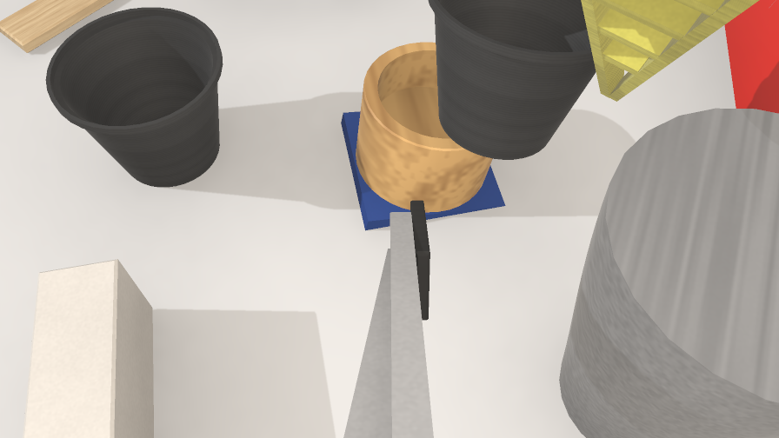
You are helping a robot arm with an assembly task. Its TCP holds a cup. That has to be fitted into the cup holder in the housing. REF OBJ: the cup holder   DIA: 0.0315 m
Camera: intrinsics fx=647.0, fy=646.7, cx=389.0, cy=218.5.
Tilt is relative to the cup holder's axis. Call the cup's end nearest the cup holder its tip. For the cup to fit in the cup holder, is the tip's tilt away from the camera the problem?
No

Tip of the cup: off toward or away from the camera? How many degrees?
Toward, 6°

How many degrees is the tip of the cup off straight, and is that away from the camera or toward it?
6°, toward the camera

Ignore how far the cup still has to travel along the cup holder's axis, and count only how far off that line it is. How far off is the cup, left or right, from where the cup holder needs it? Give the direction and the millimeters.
15.9 mm right

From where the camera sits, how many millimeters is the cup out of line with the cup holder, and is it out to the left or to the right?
15.9 mm, to the right

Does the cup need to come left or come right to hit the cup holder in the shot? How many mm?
Left, 15.9 mm

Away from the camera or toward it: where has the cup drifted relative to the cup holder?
Toward it

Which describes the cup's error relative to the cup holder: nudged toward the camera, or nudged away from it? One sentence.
It's nudged toward the camera.

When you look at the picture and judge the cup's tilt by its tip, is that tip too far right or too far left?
The tip is too far right.

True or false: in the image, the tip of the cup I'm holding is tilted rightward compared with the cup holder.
True
